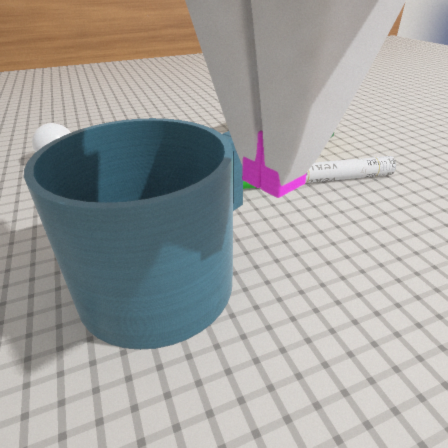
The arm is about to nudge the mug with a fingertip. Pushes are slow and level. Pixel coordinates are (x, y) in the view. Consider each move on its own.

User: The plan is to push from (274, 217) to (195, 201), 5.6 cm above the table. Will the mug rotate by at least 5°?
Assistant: No

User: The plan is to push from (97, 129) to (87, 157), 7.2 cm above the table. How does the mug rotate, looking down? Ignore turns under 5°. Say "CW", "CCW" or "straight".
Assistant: CCW

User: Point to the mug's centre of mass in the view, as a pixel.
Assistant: (156, 232)

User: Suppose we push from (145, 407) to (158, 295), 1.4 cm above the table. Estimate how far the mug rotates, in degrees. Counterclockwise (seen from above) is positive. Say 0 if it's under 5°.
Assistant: 0

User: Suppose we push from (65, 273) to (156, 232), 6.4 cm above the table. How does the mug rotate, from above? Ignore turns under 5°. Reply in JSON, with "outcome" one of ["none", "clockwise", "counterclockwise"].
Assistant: {"outcome": "counterclockwise"}
